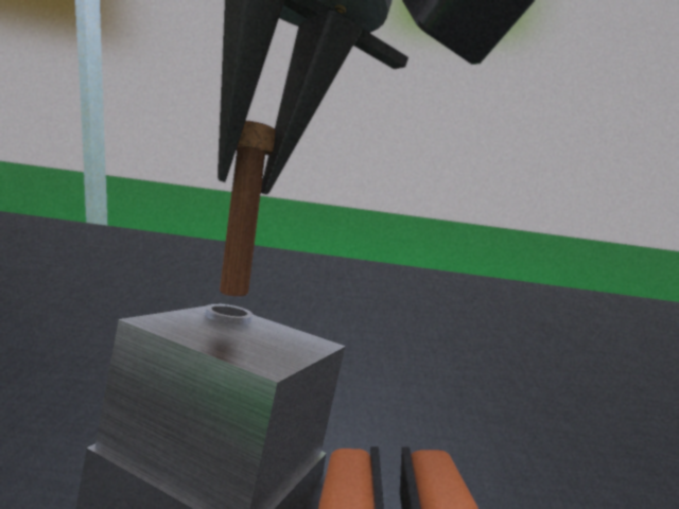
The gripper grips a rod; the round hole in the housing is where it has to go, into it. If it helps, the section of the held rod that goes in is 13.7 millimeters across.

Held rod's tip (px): [233, 294]
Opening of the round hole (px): [229, 310]
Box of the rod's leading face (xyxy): [222, 292, 245, 296]
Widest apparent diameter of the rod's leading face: 23 px
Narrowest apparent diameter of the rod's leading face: 4 px
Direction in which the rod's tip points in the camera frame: [-0.13, 0.99, 0.03]
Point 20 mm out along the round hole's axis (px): [237, 271]
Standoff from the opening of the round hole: 8.6 mm
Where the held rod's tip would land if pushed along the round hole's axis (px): [230, 311]

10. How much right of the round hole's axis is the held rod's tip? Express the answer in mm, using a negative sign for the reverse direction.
0.3

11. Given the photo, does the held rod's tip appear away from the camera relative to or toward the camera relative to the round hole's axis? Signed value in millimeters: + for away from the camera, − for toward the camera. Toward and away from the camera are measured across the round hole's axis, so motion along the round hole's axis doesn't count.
-1.4

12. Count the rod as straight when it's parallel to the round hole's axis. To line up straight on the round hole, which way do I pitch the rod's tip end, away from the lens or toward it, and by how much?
Away from the lens, 3.3°

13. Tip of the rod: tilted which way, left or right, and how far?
4.6° to the right

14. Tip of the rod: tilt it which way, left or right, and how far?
4.6° to the left
